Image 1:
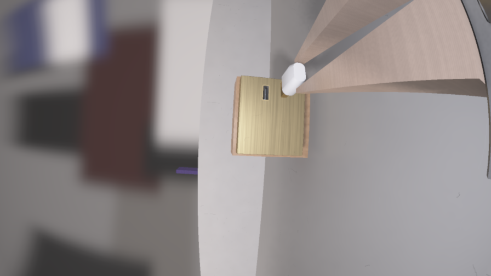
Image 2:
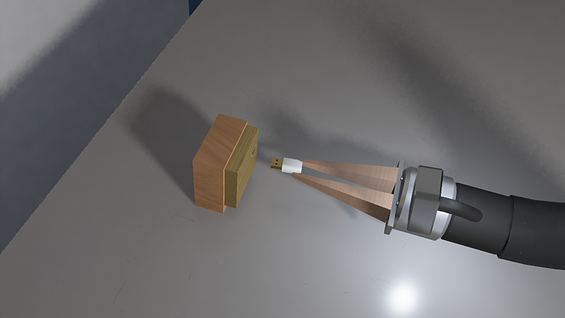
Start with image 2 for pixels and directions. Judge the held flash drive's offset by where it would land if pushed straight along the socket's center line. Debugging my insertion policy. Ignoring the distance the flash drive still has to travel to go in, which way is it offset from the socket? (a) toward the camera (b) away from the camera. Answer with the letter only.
b
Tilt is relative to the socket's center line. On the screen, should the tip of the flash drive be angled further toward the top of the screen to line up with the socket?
Yes
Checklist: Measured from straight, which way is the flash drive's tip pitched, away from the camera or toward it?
The tip is pitched 6° toward the camera.
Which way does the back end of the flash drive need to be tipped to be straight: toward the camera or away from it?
The back end needs to be tipped toward the camera.
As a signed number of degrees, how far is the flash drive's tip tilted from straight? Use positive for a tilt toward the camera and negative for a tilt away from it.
+6°
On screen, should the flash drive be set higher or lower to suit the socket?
higher
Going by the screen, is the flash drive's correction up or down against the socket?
The correction is up on the screen.
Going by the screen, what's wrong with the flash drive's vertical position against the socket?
It's low
